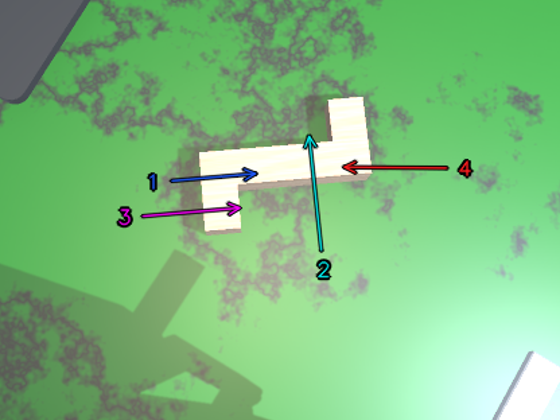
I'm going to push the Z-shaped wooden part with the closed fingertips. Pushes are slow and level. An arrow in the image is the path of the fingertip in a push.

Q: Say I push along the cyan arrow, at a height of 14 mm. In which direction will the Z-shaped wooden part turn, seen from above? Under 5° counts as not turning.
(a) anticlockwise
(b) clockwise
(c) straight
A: a
